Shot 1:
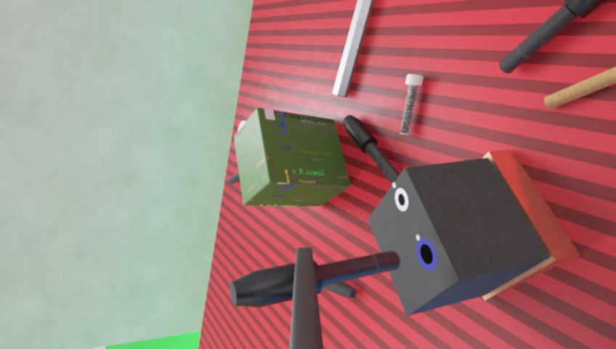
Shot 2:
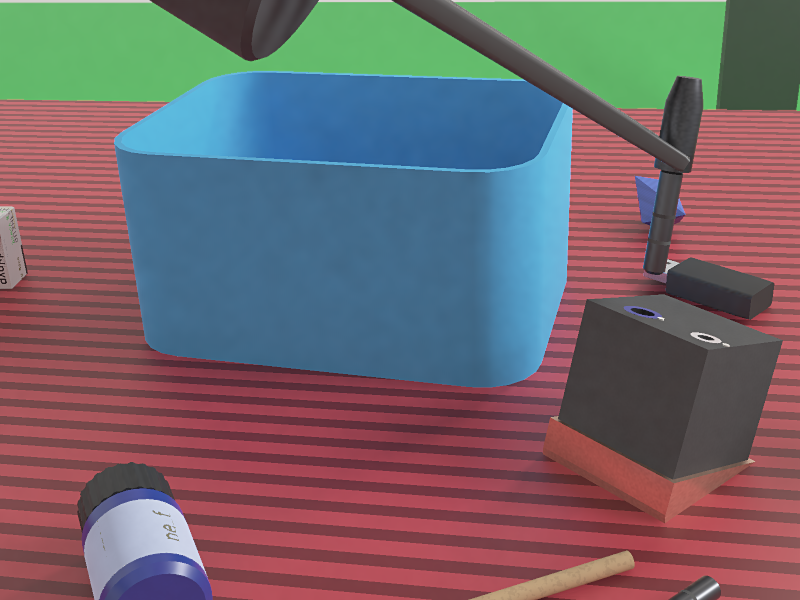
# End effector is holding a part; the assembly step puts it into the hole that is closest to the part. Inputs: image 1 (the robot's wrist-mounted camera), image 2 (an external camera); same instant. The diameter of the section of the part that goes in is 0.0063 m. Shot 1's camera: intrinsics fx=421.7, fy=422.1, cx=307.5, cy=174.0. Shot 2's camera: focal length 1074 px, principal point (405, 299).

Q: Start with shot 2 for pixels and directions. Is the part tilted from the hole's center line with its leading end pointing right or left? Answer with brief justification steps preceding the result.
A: Leading end at (653, 272)
50 mm back along its center line: (685, 96)
If it were straight, that would be at (698, 97)
The difference has a component of 12.3 px left
At about 3.76 px/mm, that's 12.3 / 3.76 = 3.3 mm
Its rear end leans asin(3.3 / 50) = 4° that way, so its leading end points right
Final answer: right
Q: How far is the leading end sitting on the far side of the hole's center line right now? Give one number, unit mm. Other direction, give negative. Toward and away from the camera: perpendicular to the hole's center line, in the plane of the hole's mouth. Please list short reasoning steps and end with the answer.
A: Shot 2: leading end at (653, 272), hole at (642, 312)
Shot 1: leading end at (396, 259), hole at (426, 254)
Let g be the gap along the axis, d the offset away from shot 2's camera, and s the offset to the right in shot 2
s ≈ 0.1 mm
In shot 2 it looks 11.6 mm out along the axis: 0.97 g + 0.23 d = 11.6
In shot 1 it looks -0.3 mm across the axis (down is positive): 0.77 d - 0.63 s = -0.3
Solving: g = 12.0 mm, d = -0.3 mm
Final answer: -0.3
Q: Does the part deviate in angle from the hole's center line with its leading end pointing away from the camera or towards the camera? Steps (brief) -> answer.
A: If it were straight, the part would be seen about 79° from end-on
It's seen about 76° from end-on
Its rear end leans 79 - 76 = 3° towards the camera, so its leading end points away from the camera
Final answer: away
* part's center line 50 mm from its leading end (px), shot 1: (250, 290)
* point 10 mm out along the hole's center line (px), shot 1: (401, 259)
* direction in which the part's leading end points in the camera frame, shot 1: [0.90, -0.09, 0.42]
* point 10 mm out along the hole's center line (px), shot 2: (651, 279)
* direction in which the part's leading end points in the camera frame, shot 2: [-0.11, 0.95, 0.30]
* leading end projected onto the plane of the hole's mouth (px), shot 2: (643, 312)
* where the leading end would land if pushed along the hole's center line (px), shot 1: (426, 253)
